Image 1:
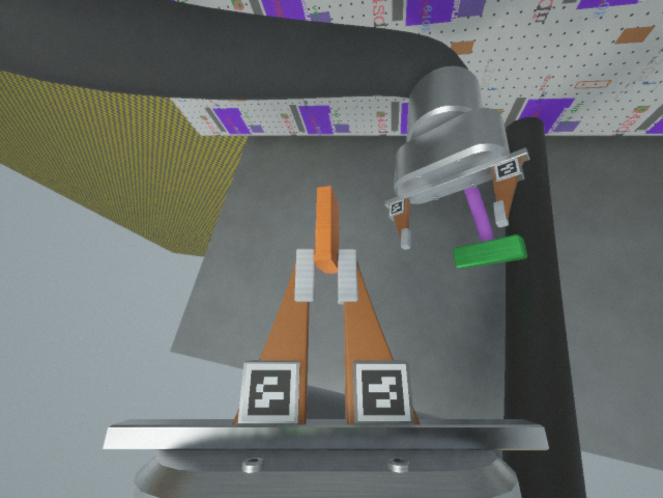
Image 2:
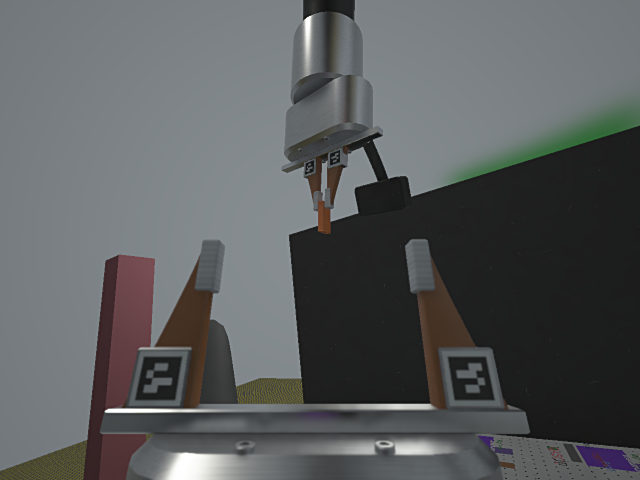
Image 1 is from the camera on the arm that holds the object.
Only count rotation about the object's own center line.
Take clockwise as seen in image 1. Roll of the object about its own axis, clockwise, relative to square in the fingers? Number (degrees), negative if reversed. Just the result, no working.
-12.9
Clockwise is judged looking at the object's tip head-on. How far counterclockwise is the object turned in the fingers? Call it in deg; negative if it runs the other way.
-12.9
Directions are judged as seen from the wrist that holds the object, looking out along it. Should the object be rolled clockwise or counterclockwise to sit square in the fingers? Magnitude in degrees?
12.9° clockwise
